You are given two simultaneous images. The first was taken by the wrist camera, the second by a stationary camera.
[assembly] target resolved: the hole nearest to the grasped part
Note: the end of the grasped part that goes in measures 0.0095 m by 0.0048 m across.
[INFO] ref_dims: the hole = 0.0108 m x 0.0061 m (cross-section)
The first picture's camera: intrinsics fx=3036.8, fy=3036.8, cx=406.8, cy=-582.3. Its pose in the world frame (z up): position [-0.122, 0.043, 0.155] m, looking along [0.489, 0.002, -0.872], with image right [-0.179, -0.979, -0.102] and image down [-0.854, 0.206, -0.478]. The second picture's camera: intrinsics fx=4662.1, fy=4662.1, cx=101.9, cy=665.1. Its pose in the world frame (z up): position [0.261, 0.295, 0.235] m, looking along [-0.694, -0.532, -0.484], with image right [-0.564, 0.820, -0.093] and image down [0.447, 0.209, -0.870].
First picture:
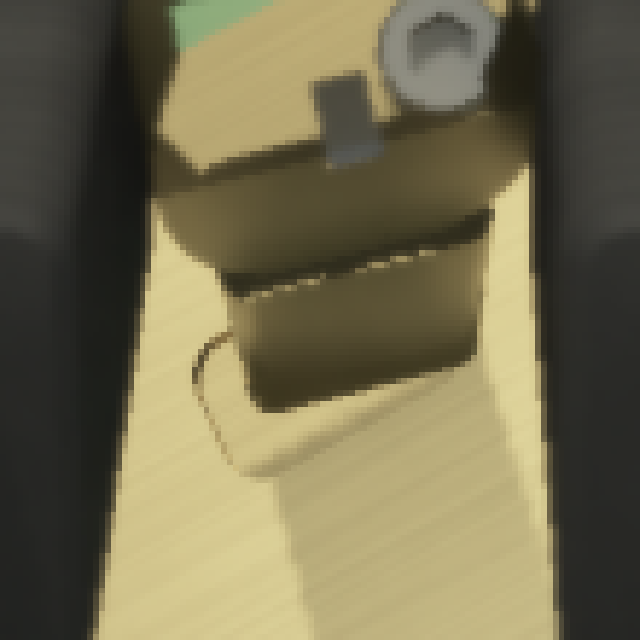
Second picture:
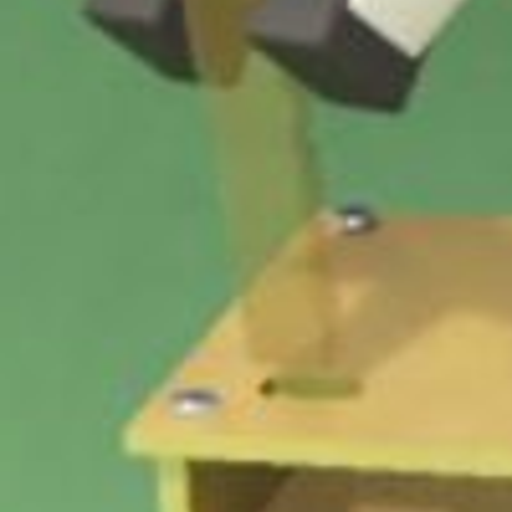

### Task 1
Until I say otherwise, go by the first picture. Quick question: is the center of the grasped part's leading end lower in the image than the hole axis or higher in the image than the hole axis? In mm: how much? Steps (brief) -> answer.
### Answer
Tip at (356, 332), hole at (328, 360)
Gap along the axis ≈ 3.1 mm
Pushed straight in, it lands at (361, 341)
Its miss has a component of 18.9 px up in the image
Scale that way ≈ 25.24 px/mm
Offset = 18.9 / 25.24 = 0.7 mm
Answer: higher, 0.7 mm
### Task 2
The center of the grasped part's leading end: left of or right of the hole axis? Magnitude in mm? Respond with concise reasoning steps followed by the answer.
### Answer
Tip at (356, 332), hole at (328, 360)
Gap along the axis ≈ 3.1 mm
Pushed straight in, it lands at (361, 341)
Its miss has a component of 32.8 px right
Scale that way ≈ 24.21 px/mm
Offset = 32.8 / 24.21 = 1.4 mm
Answer: right, 1.4 mm
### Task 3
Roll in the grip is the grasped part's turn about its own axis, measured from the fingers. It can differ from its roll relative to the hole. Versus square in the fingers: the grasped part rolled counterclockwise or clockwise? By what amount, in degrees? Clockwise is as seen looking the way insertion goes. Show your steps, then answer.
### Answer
Across its tip, its midline runs from (246, 360) to (464, 304)
Square in the fingers, that would run from (244, 332) to (468, 332)
So it's rolled about 14° counterclockwise
Answer: counterclockwise, 14°
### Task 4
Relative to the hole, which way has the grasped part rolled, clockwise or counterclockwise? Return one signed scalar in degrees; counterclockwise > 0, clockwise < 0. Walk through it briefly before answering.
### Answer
Across its tip, its midline runs from (246, 360) to (464, 304)
Matched to the hole, that would run from (255, 385) to (455, 280)
So it's rolled about 13° clockwise
Answer: -13
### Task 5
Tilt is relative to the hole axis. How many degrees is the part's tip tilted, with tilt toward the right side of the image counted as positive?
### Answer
-3°
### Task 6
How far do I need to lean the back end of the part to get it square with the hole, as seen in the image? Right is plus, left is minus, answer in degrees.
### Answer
-3°
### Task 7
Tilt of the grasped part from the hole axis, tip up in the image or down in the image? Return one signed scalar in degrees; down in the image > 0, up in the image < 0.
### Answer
4
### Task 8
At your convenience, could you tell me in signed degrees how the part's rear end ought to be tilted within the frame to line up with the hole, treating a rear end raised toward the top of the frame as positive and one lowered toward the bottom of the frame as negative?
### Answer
-4°
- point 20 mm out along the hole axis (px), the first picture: (283, 296)
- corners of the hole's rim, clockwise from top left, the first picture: (178, 356), (411, 230), (479, 365), (243, 494)
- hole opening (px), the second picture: (312, 388)
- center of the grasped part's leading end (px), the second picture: (296, 359)
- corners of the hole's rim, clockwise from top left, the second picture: (270, 375), (372, 380), (356, 401), (253, 395)
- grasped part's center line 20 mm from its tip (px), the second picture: (270, 172)
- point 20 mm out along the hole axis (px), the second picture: (304, 200)
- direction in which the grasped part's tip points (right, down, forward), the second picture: [0.15, 0.90, 0.40]
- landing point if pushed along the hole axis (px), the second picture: (298, 387)
